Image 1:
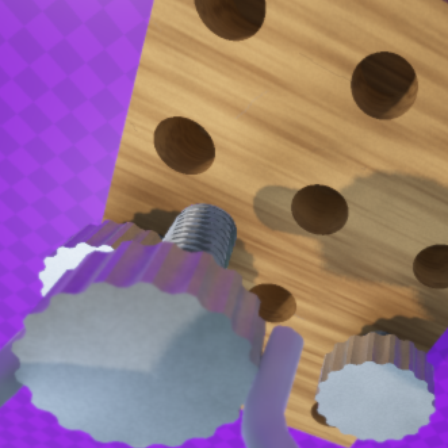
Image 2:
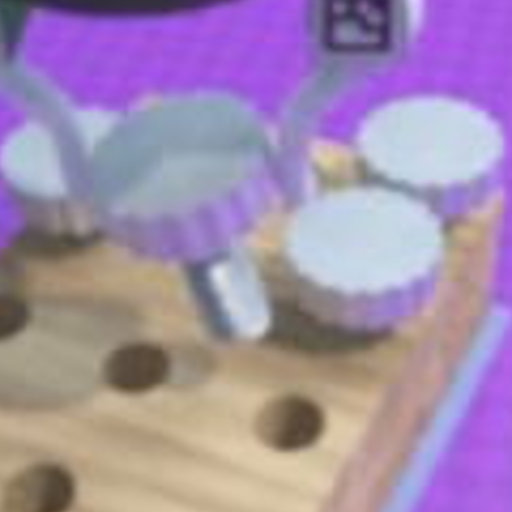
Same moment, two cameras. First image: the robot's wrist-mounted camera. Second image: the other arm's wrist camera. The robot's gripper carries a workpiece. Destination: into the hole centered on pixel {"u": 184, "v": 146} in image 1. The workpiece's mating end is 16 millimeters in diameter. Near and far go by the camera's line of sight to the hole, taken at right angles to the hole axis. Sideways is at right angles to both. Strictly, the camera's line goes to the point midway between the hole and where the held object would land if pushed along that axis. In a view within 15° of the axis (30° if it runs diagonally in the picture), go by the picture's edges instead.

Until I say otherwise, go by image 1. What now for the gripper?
Swing the workpiece's tail end 6° left and 8° away from the camera, pivoting on its tip. Move the workpiece 19 mm left and 3 mm towards the camera. Then slide it straight in.
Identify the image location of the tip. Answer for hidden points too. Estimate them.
[207, 228]
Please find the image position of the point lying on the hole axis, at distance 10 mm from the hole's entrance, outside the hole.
[168, 160]
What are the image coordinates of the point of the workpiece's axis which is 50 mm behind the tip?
[142, 372]
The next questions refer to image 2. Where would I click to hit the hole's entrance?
[289, 423]
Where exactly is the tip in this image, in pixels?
[237, 321]
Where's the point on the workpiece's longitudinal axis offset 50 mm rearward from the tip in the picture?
[175, 153]
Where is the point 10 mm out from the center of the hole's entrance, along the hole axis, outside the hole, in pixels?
[287, 394]
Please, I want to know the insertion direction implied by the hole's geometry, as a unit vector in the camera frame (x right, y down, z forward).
[0.04, 0.66, 0.75]
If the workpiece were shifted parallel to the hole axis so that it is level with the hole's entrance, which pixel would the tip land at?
[243, 376]
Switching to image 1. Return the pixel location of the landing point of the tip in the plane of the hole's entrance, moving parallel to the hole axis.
[231, 195]
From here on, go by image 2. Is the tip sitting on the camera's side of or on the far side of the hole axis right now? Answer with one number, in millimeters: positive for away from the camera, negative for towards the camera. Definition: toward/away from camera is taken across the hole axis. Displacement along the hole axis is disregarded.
16
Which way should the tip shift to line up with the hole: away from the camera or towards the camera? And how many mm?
towards, 16 mm
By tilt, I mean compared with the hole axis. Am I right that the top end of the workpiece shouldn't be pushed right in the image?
No
